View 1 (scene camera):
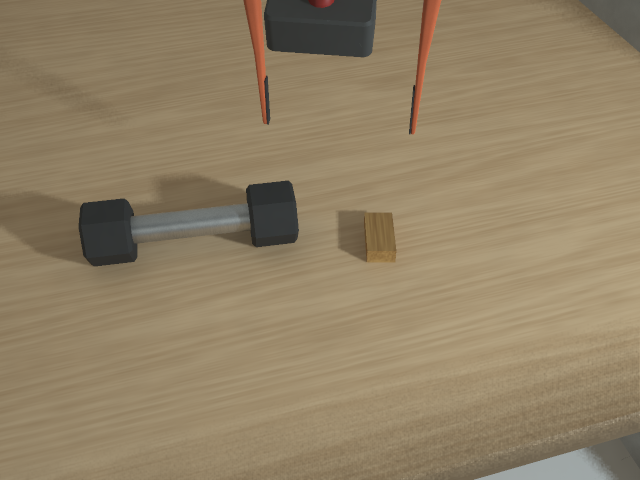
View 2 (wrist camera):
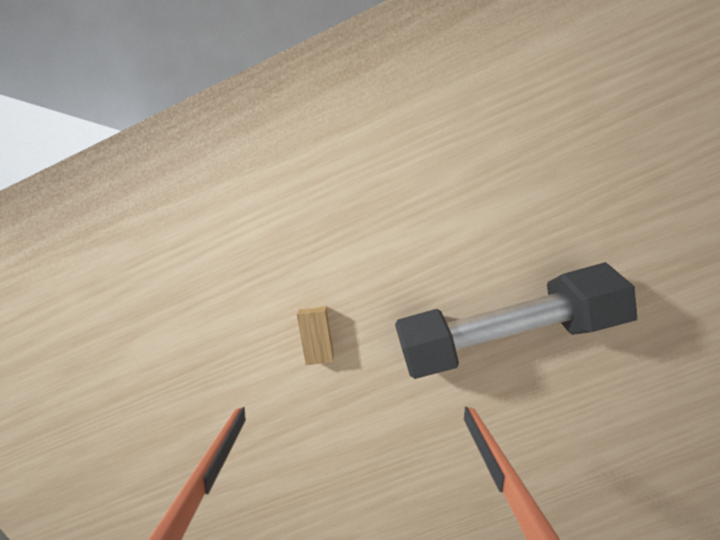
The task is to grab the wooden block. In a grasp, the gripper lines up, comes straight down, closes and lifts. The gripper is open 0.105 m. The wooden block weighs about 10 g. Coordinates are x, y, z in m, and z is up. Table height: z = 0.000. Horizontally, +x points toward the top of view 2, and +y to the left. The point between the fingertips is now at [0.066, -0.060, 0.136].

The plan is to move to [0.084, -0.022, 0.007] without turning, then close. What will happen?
The fingers miss it, and close on air.

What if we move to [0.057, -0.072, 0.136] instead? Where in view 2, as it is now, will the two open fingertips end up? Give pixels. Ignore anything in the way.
[272, 430] and [487, 429]

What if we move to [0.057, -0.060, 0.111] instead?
[262, 398] and [447, 398]

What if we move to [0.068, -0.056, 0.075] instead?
[271, 350] and [427, 350]

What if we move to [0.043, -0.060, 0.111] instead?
[264, 419] and [445, 418]
